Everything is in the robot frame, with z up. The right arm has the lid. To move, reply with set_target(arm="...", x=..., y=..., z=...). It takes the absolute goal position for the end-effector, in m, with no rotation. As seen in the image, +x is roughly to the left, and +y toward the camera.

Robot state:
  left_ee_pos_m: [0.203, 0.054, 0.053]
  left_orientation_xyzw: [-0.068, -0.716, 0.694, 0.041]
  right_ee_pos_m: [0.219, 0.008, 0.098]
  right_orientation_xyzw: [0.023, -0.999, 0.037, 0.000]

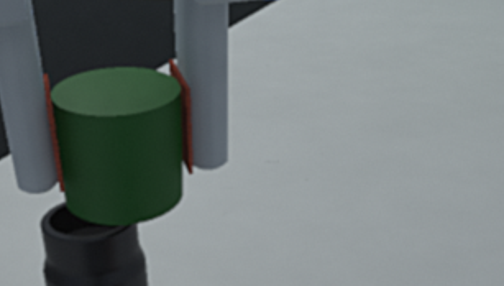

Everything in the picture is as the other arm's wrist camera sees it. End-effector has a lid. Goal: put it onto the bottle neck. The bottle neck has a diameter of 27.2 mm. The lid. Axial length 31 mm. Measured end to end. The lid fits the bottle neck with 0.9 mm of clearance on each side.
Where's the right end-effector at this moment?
[0.219, 0.008, 0.098]
